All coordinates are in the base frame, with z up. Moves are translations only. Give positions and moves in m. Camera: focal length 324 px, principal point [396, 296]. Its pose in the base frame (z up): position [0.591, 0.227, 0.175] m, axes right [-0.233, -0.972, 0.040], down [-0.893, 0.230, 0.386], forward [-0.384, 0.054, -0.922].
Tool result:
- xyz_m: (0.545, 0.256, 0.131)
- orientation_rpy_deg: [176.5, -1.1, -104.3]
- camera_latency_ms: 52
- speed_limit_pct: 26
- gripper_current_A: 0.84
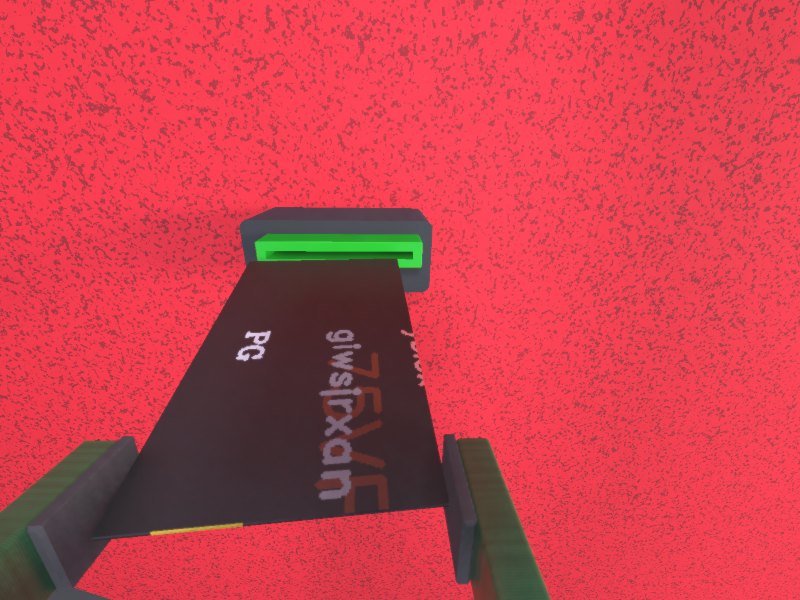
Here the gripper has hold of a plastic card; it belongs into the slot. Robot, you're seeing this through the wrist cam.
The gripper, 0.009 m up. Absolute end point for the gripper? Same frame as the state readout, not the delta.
(0.545, 0.256, 0.140)
